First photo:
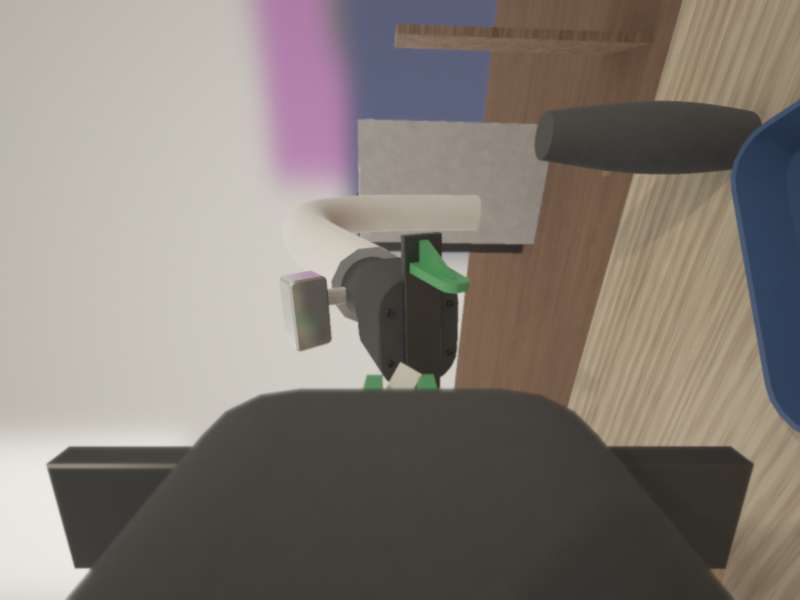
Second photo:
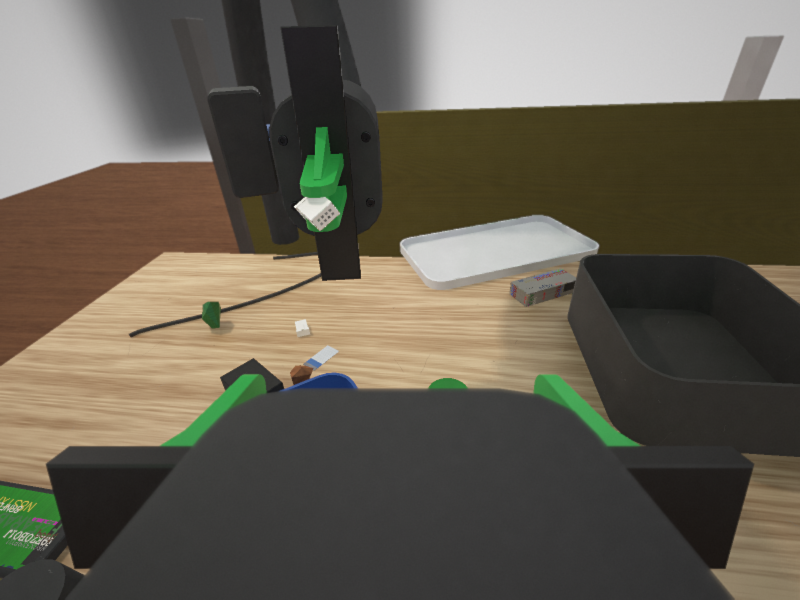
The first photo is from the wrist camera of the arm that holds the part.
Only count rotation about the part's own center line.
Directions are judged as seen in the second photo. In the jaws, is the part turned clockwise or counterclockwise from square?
counterclockwise

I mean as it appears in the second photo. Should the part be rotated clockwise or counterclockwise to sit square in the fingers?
clockwise

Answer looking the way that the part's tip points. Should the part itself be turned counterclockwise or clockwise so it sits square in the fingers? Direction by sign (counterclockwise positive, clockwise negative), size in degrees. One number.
29.5

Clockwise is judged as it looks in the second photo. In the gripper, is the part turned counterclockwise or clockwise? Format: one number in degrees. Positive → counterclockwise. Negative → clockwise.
29.5

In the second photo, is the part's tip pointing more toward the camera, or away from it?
toward
